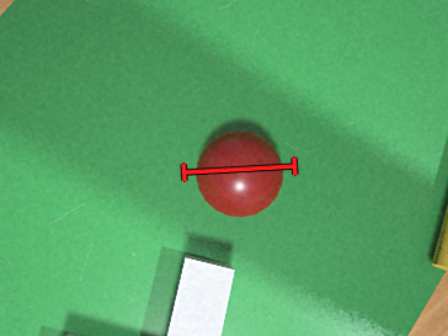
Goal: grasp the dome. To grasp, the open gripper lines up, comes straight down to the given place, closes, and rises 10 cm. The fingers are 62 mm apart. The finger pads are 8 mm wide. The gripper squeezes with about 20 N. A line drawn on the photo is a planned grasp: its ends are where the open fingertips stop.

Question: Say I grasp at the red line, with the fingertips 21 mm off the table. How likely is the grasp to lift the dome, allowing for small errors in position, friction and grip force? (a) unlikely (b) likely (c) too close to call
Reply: a
